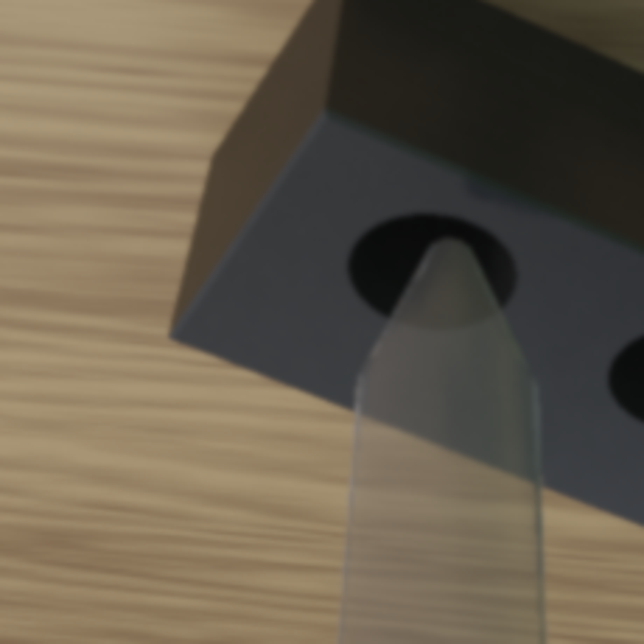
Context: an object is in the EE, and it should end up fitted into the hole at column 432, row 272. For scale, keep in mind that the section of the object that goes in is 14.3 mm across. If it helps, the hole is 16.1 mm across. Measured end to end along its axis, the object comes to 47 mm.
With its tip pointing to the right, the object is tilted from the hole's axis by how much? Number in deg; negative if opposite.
-1

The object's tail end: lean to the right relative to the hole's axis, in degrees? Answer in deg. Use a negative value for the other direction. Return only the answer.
1

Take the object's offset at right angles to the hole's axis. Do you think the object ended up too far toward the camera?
Yes

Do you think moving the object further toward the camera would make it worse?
Yes

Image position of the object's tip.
(450, 253)

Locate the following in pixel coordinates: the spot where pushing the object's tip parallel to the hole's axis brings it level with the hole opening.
(453, 198)

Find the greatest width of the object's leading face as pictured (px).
41 px

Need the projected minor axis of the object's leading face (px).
27 px

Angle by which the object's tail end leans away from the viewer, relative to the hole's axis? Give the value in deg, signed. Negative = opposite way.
1

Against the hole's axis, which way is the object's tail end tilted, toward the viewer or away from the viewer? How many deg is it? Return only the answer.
away, 1°

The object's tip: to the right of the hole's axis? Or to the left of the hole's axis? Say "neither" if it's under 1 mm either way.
right

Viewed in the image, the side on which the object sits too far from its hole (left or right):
Right

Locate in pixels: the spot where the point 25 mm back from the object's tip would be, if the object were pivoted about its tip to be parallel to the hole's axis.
(435, 546)

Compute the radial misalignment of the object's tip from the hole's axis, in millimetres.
10.2 mm
